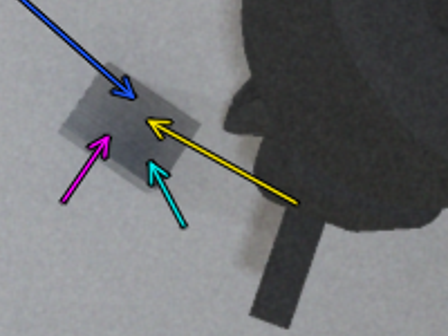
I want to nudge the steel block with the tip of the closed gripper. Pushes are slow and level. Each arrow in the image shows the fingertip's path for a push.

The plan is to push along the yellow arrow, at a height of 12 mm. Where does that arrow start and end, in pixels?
From (296, 203) to (149, 121)

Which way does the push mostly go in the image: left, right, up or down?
left

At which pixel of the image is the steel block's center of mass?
(127, 128)

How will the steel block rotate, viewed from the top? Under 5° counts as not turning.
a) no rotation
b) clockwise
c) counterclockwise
c
